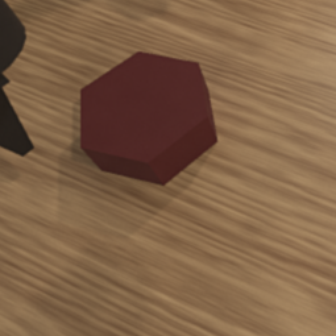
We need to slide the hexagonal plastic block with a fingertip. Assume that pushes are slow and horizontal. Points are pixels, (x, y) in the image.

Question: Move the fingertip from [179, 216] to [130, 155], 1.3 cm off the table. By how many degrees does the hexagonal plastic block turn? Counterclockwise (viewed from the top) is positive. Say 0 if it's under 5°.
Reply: -21
